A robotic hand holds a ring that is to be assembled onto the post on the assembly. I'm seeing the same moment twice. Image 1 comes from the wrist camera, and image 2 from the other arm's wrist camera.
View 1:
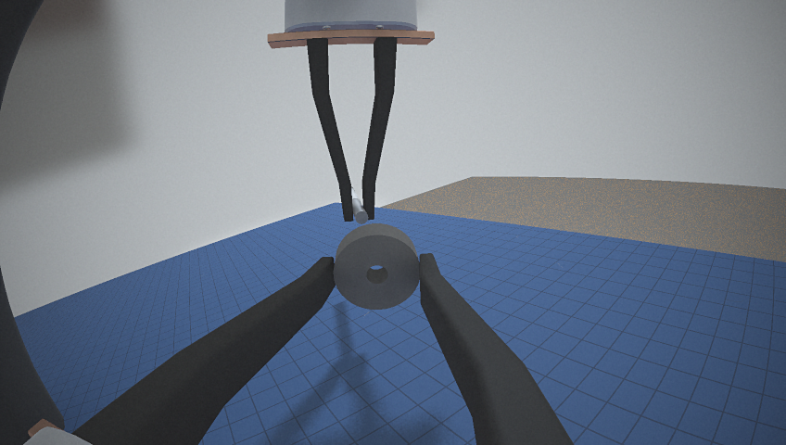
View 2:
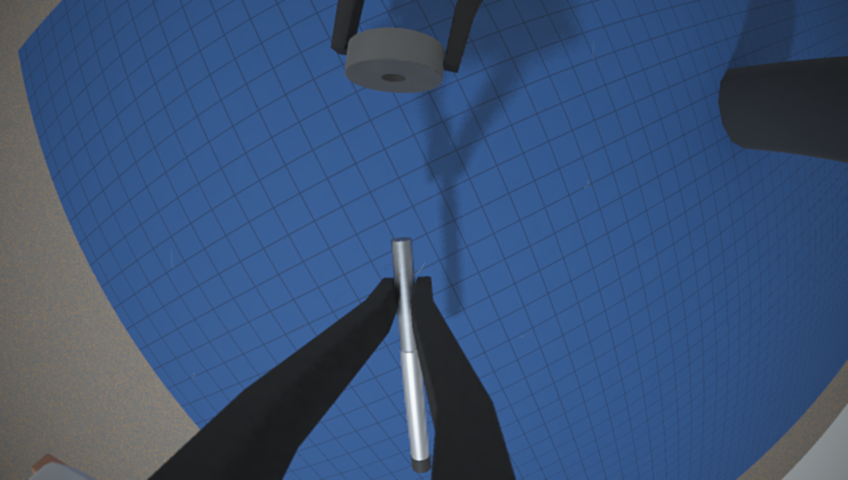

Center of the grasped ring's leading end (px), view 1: [376, 260]
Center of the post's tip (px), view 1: [361, 217]
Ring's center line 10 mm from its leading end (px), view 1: [377, 271]
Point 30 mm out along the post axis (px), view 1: [367, 229]
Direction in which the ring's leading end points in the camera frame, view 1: [-0.07, -0.39, 0.92]
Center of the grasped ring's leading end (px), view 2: [393, 78]
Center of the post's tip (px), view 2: [401, 239]
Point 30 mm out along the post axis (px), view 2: [395, 161]
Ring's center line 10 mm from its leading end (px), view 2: [395, 55]
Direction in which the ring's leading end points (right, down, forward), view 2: [-0.07, 1.00, 0.06]
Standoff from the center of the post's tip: 63.4 mm
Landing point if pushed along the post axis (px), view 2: [404, 235]
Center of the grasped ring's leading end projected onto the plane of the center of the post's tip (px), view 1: [361, 227]

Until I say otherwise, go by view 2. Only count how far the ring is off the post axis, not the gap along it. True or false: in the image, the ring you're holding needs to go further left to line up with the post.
True

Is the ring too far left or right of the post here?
right

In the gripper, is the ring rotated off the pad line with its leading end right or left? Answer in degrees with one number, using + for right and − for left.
7

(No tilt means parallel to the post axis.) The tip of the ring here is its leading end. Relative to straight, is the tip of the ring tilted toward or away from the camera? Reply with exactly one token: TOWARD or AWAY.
TOWARD

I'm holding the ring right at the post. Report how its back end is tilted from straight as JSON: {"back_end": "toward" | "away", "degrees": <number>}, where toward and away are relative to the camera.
{"back_end": "away", "degrees": 8}

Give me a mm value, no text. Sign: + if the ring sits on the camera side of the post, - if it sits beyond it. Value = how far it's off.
-6.5

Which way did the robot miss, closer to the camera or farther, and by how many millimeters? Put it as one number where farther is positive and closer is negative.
+6.5 mm

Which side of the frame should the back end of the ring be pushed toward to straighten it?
Left

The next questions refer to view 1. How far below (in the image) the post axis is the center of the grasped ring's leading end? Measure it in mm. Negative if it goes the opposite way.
6.6

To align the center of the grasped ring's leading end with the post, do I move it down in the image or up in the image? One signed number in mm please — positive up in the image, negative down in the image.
6.6
